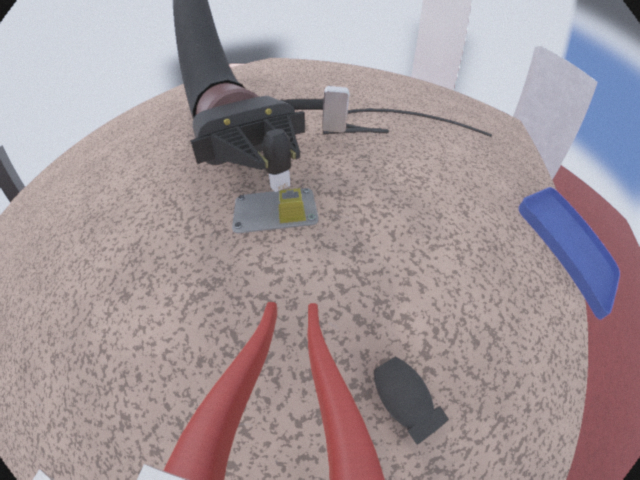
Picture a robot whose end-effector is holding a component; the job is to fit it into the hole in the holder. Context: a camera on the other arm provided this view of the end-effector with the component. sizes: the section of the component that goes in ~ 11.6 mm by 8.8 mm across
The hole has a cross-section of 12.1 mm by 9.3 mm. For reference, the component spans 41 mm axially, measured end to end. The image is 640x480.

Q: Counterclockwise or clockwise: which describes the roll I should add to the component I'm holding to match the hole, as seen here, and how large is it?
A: Clockwise, 27°.

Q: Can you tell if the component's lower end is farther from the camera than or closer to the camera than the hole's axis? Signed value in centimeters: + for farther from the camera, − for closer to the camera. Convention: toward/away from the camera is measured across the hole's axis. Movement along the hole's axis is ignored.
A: -0.4

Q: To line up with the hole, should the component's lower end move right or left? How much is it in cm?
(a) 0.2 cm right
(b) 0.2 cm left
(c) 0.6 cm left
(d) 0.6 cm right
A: d

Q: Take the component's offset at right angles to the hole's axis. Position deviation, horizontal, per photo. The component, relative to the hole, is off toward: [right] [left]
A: Left
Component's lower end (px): [280, 186]
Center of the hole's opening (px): [290, 195]
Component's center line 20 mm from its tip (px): [277, 162]
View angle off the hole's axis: 51 degrees
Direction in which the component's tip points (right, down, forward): [-0.02, 0.64, 0.77]
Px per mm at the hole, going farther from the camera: 0.9
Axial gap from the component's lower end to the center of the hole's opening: 1.1 cm
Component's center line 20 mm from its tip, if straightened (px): [277, 162]
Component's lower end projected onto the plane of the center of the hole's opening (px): [281, 199]
